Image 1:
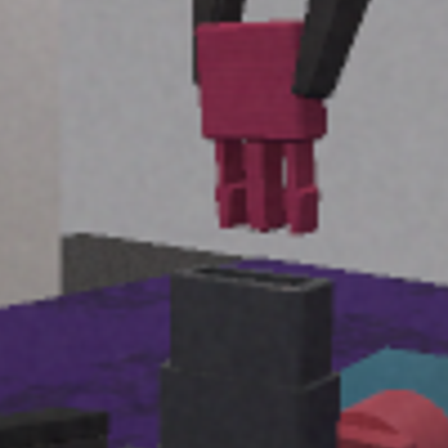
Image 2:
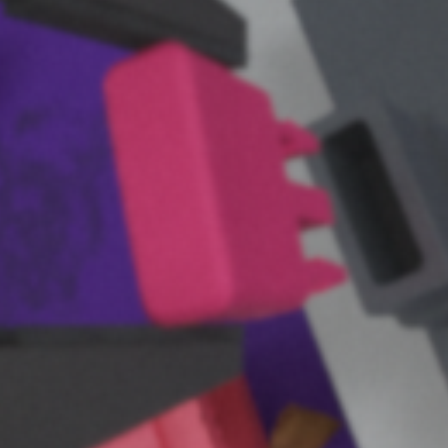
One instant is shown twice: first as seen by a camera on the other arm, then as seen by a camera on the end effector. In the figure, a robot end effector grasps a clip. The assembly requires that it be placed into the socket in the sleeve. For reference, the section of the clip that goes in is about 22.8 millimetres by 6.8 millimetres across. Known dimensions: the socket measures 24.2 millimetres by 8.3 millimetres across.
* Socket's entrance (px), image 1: (252, 276)
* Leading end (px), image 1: (268, 229)
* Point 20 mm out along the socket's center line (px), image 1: (254, 175)
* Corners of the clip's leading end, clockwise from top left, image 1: (219, 228), (241, 223), (318, 230), (297, 235)
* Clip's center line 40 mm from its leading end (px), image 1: (257, 27)
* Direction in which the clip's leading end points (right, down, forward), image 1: [0.04, 0.98, 0.20]
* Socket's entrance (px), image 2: (370, 201)
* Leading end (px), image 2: (308, 214)
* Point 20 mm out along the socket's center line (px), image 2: (312, 181)
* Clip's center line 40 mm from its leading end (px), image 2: (164, 181)
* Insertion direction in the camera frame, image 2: [0.33, 0.00, 0.94]
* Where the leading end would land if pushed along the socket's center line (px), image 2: (333, 220)
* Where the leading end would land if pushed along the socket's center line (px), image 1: (266, 271)

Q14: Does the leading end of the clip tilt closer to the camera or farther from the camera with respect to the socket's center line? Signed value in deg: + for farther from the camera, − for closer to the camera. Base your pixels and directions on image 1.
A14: 1

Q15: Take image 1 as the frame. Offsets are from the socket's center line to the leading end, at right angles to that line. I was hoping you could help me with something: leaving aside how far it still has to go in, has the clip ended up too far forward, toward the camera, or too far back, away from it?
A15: back

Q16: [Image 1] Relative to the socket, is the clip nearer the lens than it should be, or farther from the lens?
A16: Farther

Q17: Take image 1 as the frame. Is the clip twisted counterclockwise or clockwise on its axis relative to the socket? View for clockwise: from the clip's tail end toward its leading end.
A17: Clockwise

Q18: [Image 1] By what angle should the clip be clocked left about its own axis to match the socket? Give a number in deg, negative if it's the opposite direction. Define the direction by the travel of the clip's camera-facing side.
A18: -11

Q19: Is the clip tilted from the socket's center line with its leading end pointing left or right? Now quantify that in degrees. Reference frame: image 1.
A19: Right, 4°

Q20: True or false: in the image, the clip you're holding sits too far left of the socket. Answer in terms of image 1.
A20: False

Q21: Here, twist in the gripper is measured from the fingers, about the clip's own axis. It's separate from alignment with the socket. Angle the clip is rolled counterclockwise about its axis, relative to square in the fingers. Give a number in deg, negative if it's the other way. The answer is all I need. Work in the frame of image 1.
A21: 13

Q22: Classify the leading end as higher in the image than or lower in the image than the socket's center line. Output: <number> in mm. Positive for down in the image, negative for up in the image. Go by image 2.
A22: 4
